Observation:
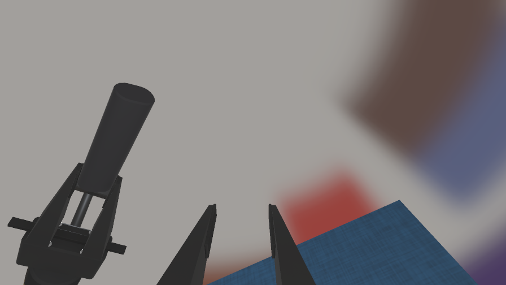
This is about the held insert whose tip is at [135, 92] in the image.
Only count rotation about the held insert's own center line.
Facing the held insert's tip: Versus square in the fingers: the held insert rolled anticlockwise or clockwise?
Anticlockwise

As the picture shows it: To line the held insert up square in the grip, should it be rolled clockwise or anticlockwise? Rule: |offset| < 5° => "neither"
Clockwise

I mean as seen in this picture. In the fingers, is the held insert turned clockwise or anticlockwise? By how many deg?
Anticlockwise, 21°

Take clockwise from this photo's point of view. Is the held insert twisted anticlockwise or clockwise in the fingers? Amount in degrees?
Anticlockwise, 21°
